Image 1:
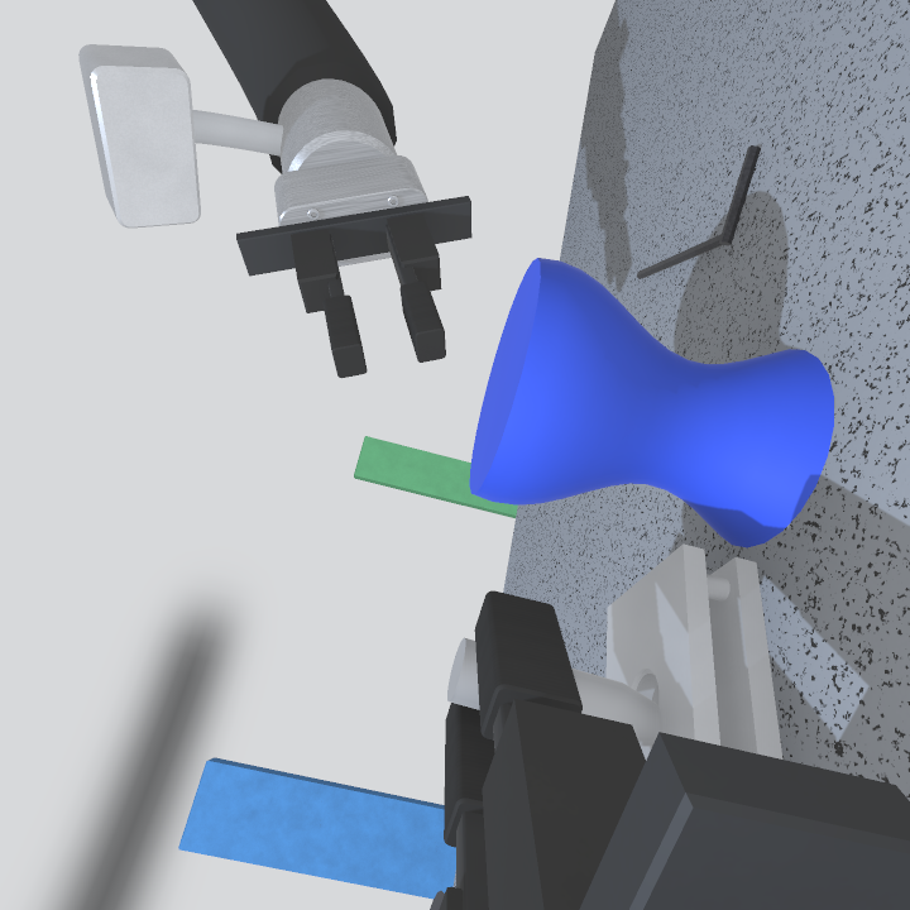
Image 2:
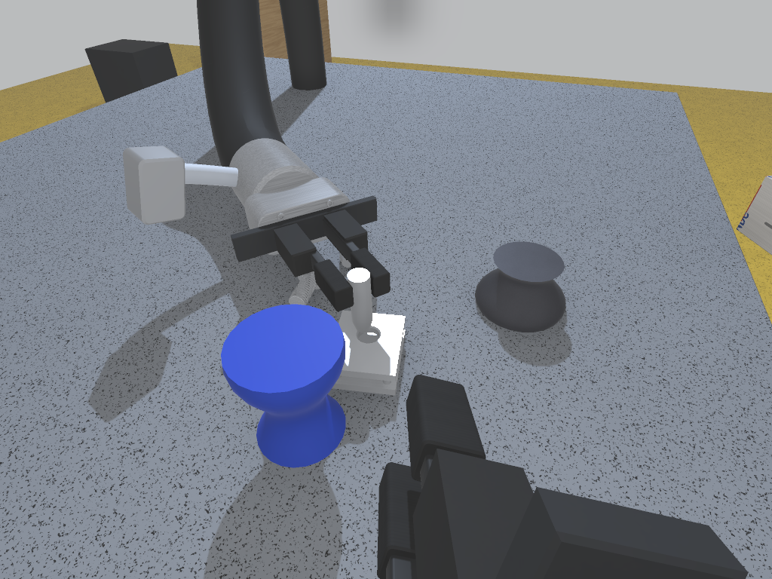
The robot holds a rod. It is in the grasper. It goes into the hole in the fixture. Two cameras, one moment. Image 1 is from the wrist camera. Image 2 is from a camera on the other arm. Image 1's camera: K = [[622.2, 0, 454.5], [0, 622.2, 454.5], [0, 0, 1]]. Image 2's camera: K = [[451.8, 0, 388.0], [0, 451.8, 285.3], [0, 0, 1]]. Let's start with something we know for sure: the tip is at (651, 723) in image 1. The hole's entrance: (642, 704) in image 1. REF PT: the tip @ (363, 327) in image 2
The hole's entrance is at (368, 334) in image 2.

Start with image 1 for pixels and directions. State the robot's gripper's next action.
Swing the rod's rear end 3 degrees toward the bottom of the picture, pivoting on its tip. Shift the rod 3.5 mm toward the top of the picture and 5.5 mm further from the camera. Then push it straight in.
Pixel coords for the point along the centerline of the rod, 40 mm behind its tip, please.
(463, 671)
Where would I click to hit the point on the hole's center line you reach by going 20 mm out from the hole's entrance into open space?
(553, 683)
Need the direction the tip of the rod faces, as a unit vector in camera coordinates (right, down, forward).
[0.96, 0.29, 0.06]
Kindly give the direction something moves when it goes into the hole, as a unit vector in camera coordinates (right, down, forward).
[0.97, 0.25, 0.08]
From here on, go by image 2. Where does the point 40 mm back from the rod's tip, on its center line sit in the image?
(358, 277)
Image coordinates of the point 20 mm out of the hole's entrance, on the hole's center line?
(367, 309)
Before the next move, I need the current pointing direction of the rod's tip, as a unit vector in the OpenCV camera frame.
[0.02, 0.75, 0.67]
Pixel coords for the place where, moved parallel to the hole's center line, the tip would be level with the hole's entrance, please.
(363, 327)
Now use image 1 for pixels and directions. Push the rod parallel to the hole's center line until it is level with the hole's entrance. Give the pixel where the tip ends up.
(652, 724)
